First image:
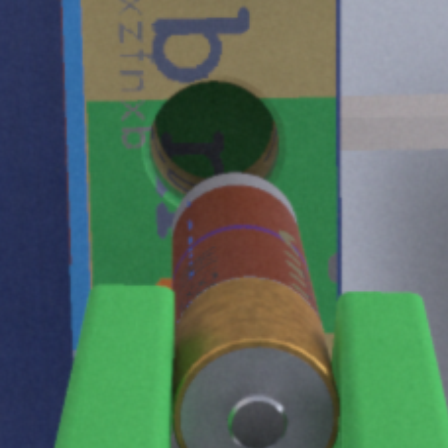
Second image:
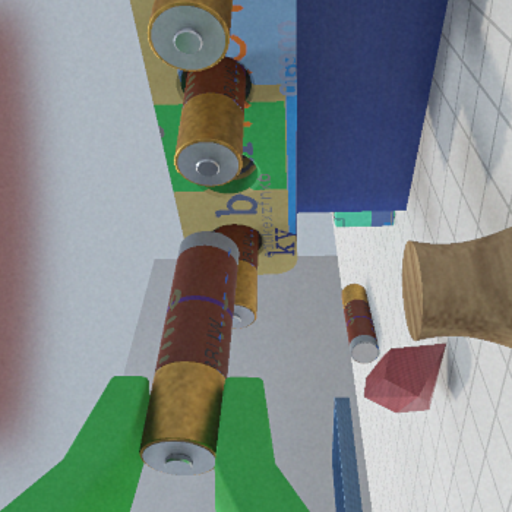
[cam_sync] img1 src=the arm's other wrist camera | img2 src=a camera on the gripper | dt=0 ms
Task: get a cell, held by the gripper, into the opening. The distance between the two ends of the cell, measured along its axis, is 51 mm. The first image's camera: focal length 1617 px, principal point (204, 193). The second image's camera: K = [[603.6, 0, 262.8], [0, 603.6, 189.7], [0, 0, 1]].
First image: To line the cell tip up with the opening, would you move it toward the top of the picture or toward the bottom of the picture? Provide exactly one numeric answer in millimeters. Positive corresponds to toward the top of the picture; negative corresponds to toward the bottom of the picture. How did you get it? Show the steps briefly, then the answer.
Tip at (234, 232), opening at (213, 146)
Gap along the axis ≈ 30.2 mm
Pushed straight in, it lands at (232, 185)
Its miss has a component of 38.9 px toward the bottom of the picture
Scale that way ≈ 7.47 px/mm
Offset = 38.9 / 7.47 = 5.2 mm
Final answer: +5.2

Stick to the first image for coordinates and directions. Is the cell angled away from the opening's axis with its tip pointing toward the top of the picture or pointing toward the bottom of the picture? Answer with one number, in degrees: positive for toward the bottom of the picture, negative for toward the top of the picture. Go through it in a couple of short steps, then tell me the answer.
Tip at (234, 232)
50 mm back along its center line: (257, 418)
If it were straight, that would be at (240, 356)
The difference has a component of 63.0 px toward the bottom of the picture
At about 11.46 px/mm, that's 63.0 / 11.46 = 5.5 mm
Its tail end leans asin(5.5 / 50) = 6° that way, so its tip points toward the top of the picture
Final answer: -6

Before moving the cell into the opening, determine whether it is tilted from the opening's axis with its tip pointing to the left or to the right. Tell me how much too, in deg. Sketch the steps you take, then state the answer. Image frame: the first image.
Tip at (234, 232)
50 mm back along its center line: (257, 418)
If it were straight, that would be at (240, 356)
The difference has a component of 17.3 px to the right
At about 11.98 px/mm, that's 17.3 / 11.98 = 1.4 mm
Its tail end leans asin(1.4 / 50) = 2° that way, so its tip points to the left
Final answer: Left, 2°

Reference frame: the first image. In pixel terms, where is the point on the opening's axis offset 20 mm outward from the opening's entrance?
(213, 172)

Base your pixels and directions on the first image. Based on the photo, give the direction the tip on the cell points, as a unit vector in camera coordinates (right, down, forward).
[-0.02, -0.29, 0.96]

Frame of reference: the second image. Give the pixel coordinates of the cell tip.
(209, 251)

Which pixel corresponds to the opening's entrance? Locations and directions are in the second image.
(227, 175)

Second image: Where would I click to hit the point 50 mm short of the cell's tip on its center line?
(179, 459)

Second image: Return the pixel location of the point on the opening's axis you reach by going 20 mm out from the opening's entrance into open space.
(223, 231)

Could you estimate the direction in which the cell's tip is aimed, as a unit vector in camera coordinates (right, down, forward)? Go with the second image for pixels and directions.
[0.04, -0.66, 0.75]

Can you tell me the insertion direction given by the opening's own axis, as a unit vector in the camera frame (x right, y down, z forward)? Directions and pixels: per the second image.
[0.01, -0.74, 0.68]

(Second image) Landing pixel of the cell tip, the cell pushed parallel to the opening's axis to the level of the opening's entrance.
(216, 162)
